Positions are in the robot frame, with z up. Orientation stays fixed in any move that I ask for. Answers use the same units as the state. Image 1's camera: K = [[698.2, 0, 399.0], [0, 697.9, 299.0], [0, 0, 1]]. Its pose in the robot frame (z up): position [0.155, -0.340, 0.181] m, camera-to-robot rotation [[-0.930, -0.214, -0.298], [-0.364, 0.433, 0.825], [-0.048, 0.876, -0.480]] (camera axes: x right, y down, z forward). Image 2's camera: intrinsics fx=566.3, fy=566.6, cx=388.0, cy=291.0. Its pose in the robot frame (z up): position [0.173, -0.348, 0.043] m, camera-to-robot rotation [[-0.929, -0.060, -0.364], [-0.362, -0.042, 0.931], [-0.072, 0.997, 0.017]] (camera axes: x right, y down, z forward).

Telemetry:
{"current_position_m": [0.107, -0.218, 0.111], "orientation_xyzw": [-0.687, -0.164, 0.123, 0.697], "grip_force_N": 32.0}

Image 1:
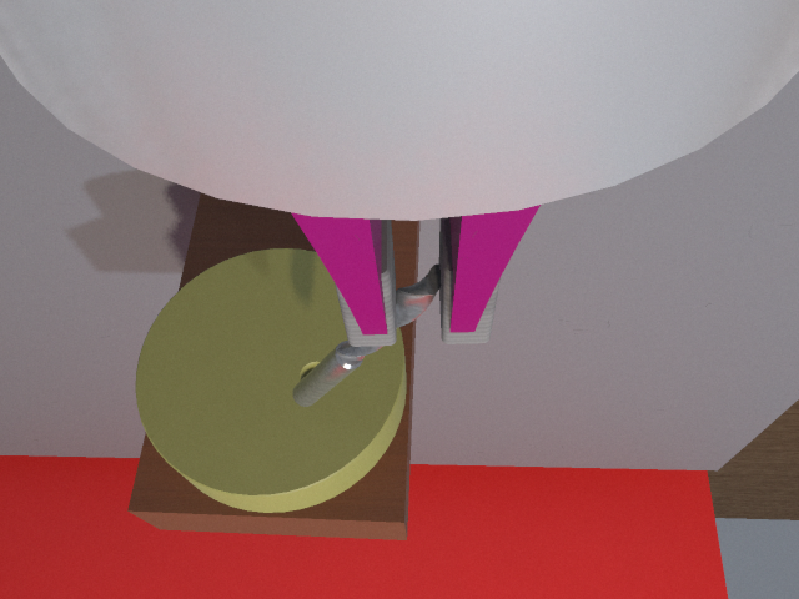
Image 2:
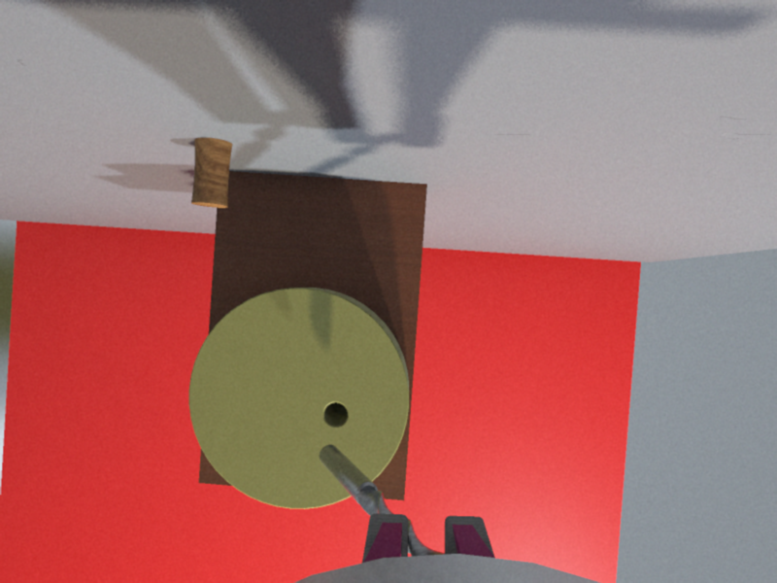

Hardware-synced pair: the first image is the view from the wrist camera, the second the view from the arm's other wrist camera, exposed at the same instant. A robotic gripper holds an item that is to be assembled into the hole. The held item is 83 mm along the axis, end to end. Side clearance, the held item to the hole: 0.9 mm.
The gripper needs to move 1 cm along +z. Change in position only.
[0.000, 0.000, 0.010]
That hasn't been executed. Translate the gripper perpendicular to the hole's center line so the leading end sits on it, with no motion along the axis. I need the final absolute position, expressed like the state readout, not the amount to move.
[0.107, -0.218, 0.100]
